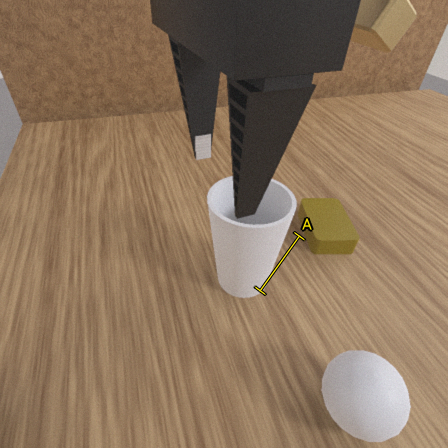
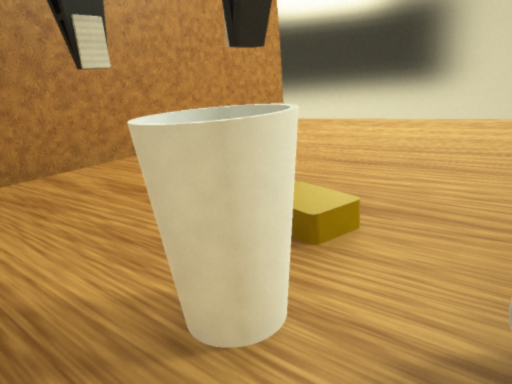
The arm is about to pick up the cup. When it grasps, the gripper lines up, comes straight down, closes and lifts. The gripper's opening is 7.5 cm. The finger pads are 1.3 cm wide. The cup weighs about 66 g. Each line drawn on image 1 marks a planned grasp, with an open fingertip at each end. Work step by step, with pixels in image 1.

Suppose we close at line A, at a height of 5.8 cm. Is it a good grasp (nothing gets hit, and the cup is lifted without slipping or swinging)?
Open fingertips: (260, 290) and (299, 236)
Way in: clear.
The fingers overlap it by 4.3 cm from their tips.
They only catch its edge, so the first finger pushes it aside.
Answer: No
